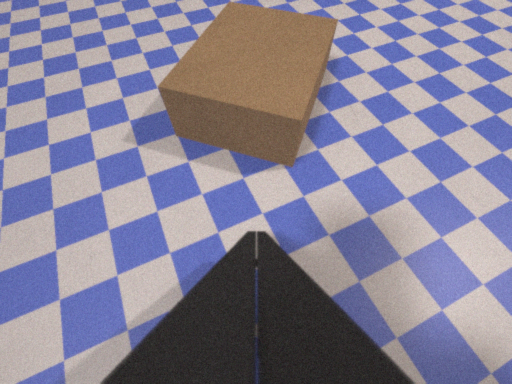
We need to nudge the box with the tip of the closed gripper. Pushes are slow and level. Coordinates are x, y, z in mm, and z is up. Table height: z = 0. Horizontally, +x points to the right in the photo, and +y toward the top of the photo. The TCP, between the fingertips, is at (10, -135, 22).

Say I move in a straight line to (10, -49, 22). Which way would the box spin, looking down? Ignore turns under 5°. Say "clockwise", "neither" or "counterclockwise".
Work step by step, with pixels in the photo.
The push goes from (256, 243) to (255, 109).
In the photo, it goes mostly up.
The center of mass is at (258, 77).
The push's line passes through the center of mass.
Pushing up, through the center of mass, slides it with almost no turn.
Answer: neither
